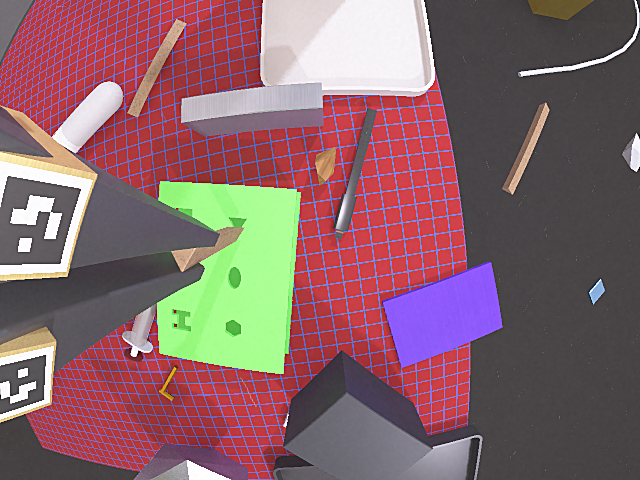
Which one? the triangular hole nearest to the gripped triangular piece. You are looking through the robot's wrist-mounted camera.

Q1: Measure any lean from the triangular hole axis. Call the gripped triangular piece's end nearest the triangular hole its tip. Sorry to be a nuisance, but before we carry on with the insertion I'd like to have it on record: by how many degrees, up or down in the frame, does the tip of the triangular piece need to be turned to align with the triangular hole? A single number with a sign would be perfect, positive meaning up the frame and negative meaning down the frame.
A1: -2°
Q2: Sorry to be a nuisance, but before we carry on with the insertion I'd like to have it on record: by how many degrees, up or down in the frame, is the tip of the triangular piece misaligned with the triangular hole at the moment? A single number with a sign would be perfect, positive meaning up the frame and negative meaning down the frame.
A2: +2°
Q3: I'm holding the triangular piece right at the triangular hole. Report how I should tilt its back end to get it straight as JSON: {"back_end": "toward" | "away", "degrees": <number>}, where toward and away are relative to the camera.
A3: {"back_end": "away", "degrees": 3}
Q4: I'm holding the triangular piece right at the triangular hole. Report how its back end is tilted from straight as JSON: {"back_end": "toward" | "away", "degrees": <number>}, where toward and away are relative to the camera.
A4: {"back_end": "toward", "degrees": 3}
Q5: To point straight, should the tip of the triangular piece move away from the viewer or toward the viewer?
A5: toward
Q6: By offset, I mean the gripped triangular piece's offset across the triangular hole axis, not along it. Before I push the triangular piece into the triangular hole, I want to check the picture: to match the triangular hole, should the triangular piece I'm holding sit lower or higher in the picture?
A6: higher
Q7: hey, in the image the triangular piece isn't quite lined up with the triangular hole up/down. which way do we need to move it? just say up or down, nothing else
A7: up
